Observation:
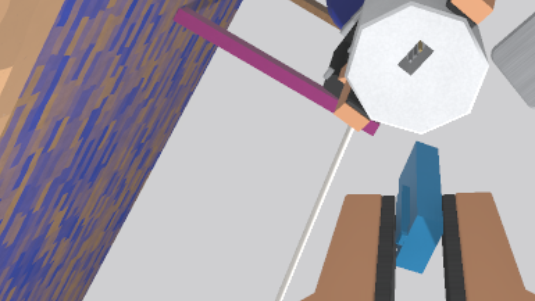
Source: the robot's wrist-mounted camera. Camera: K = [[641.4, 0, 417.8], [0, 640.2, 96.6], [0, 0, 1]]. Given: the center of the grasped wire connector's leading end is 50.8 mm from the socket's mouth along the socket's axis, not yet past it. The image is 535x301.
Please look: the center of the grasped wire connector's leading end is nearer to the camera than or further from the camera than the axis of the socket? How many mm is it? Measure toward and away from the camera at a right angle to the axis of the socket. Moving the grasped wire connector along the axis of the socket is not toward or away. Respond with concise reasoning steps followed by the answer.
Tip at (418, 162), socket at (415, 58)
Gap along the axis ≈ 50.8 mm
Pushed straight in, it lands at (416, 61)
Its miss has a component of 3.1 px further from the camera
Scale that way ≈ 3.51 px/mm
Offset = 3.1 / 3.51 = 0.9 mm
Answer: further, 0.9 mm

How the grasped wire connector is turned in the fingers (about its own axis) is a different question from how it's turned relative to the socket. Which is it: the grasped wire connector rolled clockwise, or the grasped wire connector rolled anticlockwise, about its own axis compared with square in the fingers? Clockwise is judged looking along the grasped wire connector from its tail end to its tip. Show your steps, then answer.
Across its tip, its midline runs from (407, 158) to (429, 166)
Square in the fingers, that would run from (406, 162) to (430, 162)
So it's rolled about 22° clockwise
Answer: clockwise

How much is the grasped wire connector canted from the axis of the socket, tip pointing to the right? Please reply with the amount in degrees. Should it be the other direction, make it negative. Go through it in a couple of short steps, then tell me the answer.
Tip at (418, 162)
20 mm back along its center line: (419, 226)
If it were straight, that would be at (419, 226)
The difference has a component of 0.0 px to the right
At about 6.1 px/mm, that's 0.0 / 6.1 = 0.0 mm
Its tail end leans asin(0.0 / 20) = 0° that way
Answer: 0

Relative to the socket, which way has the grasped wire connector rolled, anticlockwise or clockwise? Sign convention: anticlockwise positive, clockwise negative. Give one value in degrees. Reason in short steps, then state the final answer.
Across its tip, its midline runs from (407, 158) to (429, 166)
Matched to the socket, that would run from (409, 156) to (427, 169)
So it's rolled about 19° anticlockwise
Answer: 19

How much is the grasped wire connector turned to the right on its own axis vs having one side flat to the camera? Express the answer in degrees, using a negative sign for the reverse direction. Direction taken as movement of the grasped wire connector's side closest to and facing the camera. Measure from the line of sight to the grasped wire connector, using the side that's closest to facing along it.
22

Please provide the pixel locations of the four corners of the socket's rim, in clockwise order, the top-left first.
(420, 39), (434, 51), (411, 75), (397, 65)

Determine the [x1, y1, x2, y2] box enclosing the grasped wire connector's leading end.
[399, 139, 438, 184]

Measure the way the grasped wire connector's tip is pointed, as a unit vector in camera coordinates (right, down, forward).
[-0.01, -0.43, 0.90]

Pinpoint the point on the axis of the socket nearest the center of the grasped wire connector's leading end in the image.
(416, 158)
